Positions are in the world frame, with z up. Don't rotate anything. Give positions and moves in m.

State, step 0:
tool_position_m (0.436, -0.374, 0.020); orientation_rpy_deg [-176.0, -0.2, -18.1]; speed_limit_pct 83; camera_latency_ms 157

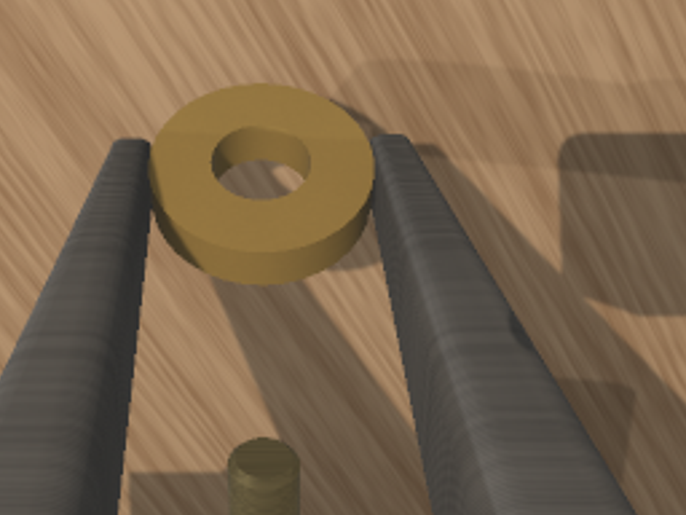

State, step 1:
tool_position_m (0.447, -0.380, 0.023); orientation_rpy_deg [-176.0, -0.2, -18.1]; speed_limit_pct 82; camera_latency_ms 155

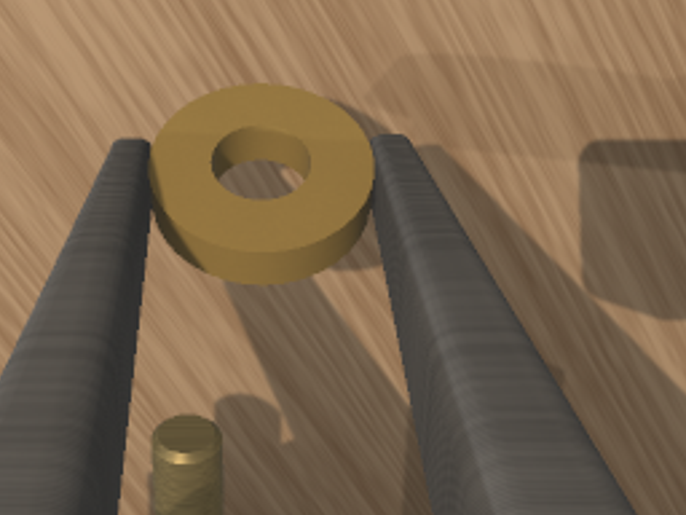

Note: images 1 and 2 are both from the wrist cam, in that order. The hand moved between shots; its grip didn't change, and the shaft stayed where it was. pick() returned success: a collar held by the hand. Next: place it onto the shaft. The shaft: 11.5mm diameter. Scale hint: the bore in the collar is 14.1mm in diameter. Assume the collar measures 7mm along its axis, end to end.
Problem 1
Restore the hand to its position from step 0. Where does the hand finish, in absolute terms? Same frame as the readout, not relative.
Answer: (0.436, -0.374, 0.020)
